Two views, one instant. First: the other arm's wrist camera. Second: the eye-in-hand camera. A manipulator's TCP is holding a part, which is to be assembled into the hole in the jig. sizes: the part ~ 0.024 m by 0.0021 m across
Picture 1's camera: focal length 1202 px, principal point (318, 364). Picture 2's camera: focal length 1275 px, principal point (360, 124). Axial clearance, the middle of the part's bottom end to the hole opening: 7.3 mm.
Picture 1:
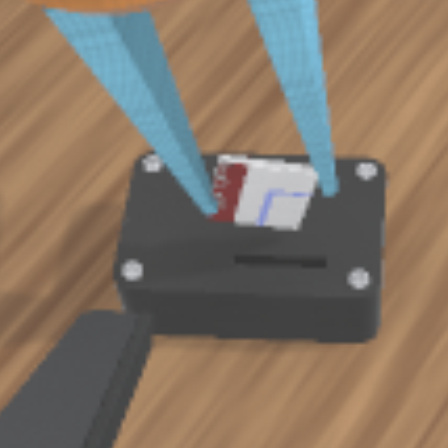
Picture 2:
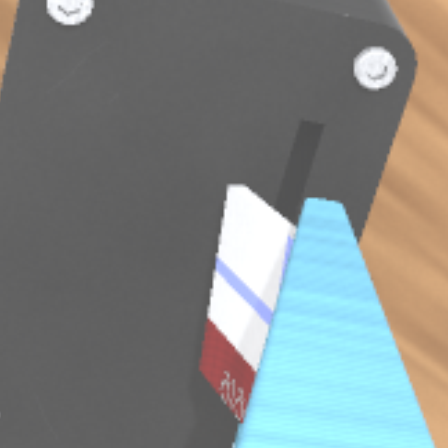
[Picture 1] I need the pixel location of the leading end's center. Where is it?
(252, 221)

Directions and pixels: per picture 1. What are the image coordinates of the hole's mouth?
(279, 261)

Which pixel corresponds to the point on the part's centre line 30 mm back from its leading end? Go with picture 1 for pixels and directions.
(268, 167)

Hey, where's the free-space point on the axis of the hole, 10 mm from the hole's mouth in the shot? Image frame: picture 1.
(277, 237)

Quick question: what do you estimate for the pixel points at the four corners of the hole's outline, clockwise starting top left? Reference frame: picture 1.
(232, 254), (327, 258), (326, 267), (231, 264)

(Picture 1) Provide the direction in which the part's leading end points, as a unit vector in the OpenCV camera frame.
[-0.18, 0.31, 0.93]

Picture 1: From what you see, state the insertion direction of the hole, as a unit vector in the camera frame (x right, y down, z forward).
[0.03, 0.53, 0.85]

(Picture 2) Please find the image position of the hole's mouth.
(286, 208)

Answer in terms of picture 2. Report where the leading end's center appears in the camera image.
(221, 278)

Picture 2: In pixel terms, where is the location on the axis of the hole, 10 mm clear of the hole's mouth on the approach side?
(295, 248)

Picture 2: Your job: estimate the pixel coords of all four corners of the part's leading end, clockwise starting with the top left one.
(227, 184), (244, 185), (214, 368), (198, 368)

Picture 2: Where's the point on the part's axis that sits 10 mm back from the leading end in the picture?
(250, 308)

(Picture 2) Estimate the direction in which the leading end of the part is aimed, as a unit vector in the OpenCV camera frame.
[-0.43, -0.24, 0.87]

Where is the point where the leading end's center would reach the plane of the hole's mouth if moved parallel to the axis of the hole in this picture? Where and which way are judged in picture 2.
(217, 247)

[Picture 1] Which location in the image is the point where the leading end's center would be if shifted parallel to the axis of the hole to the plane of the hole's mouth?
(254, 238)

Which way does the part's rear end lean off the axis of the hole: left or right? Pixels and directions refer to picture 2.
right

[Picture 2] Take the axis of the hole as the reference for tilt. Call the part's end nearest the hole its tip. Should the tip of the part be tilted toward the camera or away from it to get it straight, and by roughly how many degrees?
Toward the camera, 7°

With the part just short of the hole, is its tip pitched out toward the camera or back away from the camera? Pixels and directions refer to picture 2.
Back away from the camera

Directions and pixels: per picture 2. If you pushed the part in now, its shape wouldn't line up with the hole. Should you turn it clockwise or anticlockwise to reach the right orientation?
Turn it clockwise.

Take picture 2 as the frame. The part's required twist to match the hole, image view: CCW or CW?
CW

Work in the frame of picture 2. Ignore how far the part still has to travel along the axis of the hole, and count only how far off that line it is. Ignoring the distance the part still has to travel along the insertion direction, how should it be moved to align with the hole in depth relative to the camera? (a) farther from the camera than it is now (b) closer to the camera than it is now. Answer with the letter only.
b

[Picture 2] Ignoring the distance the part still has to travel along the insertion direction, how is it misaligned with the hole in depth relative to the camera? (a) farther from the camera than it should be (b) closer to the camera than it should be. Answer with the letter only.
a

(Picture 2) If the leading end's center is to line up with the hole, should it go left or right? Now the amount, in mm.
right, 9.5 mm

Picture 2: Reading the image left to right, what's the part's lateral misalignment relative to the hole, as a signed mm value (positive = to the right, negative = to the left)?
-9.5 mm
